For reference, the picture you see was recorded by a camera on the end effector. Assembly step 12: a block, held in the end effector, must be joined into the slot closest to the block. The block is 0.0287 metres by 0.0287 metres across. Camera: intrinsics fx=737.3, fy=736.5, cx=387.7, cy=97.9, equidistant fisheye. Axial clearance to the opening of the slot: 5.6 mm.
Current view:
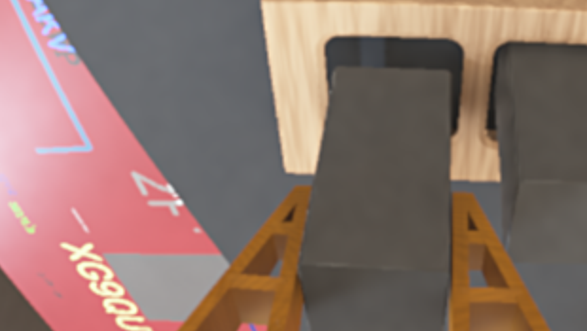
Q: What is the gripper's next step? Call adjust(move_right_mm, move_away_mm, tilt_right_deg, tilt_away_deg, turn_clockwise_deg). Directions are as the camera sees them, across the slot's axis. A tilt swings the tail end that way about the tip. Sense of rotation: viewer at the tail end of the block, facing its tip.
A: adjust(-0.2, -1.3, 0, 0, 0)
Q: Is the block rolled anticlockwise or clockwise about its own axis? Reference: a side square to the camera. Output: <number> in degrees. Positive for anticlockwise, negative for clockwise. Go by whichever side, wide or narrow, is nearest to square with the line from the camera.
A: +4
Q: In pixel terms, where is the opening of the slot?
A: (393, 93)
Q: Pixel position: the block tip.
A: (392, 111)
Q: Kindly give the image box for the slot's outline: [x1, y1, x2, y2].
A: [321, 36, 465, 143]
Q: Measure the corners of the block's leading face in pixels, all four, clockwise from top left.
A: (333, 65), (451, 69), (446, 152), (339, 148)
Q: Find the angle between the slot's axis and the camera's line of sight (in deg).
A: 41
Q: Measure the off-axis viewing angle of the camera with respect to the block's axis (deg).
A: 42
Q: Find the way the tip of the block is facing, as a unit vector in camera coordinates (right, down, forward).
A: [0.07, -0.66, 0.75]
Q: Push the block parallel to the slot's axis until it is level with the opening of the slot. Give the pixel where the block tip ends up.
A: (394, 96)
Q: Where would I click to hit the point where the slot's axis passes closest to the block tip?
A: (392, 107)
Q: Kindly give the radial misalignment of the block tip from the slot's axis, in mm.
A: 1.3
